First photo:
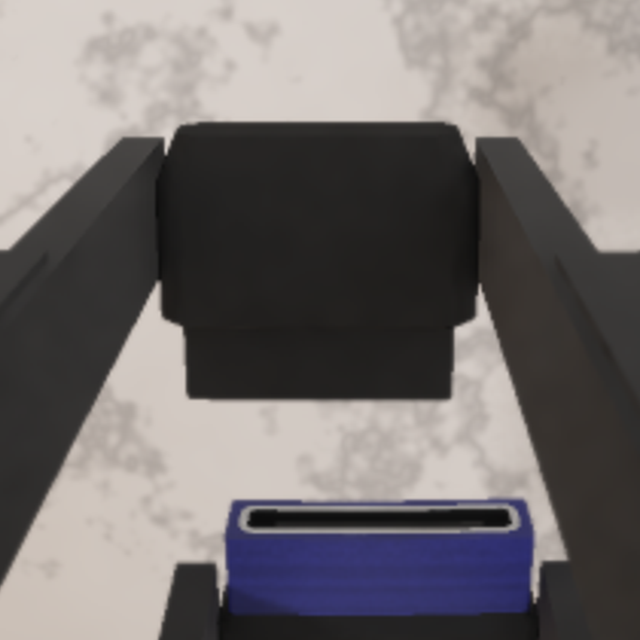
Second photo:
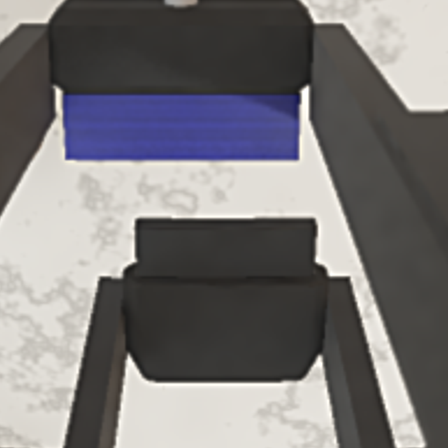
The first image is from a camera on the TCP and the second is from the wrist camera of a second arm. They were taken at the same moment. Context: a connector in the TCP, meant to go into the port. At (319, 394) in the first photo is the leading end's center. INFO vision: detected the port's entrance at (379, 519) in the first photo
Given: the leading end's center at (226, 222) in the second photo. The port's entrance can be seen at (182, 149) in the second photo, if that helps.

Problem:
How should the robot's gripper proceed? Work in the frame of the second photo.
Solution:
Shift the connector 7 mm left and 3 mm to the near side. Then guide it straight in.

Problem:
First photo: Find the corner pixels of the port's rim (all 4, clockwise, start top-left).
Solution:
(249, 509), (508, 508), (512, 527), (246, 528)

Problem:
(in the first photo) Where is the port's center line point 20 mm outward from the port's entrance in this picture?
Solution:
(381, 367)

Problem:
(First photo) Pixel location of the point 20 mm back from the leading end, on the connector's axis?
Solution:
(317, 231)

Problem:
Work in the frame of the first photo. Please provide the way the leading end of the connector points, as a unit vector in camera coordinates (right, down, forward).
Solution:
[0.01, 0.98, 0.19]

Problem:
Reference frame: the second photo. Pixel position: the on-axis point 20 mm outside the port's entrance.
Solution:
(183, 258)

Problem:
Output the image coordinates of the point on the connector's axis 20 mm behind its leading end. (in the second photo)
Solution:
(225, 319)

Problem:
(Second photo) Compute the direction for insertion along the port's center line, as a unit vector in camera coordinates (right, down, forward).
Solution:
[0.00, -0.97, -0.26]

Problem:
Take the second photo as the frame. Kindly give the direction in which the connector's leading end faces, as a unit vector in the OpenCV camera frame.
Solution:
[0.00, -0.97, -0.26]

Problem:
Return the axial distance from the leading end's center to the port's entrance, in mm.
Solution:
15

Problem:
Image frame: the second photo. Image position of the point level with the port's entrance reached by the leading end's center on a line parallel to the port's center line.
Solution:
(226, 141)

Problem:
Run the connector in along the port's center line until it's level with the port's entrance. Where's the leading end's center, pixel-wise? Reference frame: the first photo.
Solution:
(320, 505)
